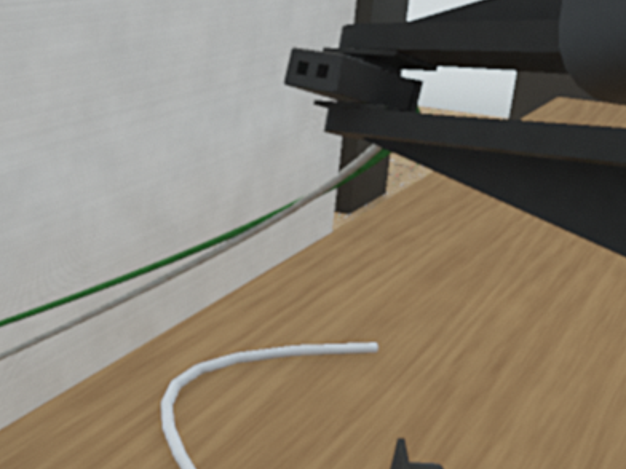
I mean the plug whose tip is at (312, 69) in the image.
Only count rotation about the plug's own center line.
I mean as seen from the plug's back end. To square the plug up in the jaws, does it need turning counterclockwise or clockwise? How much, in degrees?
5° clockwise
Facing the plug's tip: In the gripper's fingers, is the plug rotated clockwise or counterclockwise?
clockwise
